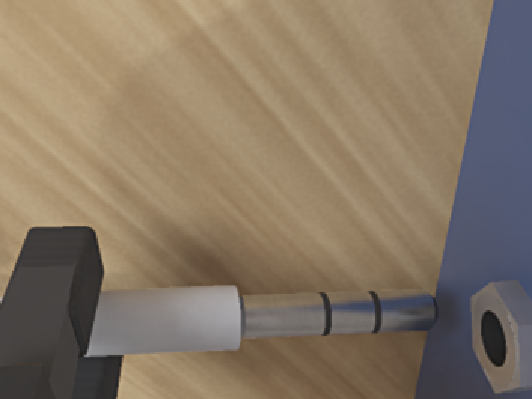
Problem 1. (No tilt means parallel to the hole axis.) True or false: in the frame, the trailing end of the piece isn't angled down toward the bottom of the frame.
True
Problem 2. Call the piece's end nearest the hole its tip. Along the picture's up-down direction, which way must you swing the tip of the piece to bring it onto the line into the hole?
Upward
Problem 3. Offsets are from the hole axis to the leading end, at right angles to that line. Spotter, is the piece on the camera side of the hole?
No
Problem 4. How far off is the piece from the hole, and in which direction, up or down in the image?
4.6 mm up
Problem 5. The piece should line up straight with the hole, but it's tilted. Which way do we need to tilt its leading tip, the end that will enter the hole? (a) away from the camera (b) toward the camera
b
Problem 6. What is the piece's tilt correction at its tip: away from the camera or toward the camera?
The tip needs 9° toward the camera.
